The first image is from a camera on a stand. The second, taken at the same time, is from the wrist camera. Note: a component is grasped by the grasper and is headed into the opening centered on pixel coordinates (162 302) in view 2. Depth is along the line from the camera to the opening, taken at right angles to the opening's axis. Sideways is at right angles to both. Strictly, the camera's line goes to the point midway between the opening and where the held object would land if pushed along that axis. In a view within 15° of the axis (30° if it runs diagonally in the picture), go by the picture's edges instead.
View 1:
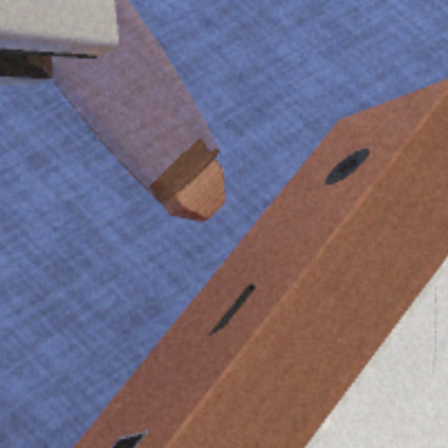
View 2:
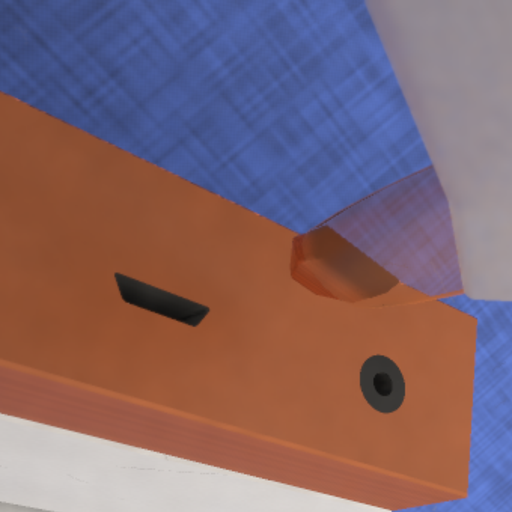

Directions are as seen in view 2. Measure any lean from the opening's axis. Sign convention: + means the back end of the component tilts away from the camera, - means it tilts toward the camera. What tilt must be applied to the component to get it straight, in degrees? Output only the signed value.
-2
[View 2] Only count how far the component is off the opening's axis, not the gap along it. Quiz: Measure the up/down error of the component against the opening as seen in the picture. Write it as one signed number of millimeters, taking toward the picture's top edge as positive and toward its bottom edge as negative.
-4.5 mm
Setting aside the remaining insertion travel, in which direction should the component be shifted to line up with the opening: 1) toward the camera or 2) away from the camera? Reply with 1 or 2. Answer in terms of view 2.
1
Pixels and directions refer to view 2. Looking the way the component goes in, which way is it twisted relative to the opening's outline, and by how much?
Clockwise, 10°
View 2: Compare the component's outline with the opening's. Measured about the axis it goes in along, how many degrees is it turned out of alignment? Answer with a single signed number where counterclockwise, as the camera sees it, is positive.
-10 degrees
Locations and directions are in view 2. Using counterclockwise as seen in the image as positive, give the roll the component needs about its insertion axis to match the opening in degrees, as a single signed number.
10
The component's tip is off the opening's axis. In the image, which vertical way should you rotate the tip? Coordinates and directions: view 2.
Down
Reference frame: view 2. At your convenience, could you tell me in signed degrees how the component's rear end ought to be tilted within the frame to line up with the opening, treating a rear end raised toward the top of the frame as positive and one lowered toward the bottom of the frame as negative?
+2°
